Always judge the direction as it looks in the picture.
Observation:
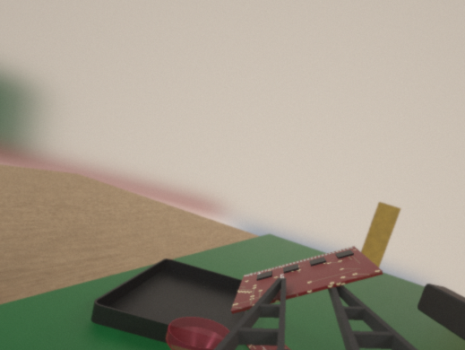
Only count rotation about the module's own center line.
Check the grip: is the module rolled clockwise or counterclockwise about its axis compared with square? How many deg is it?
counterclockwise, 17°
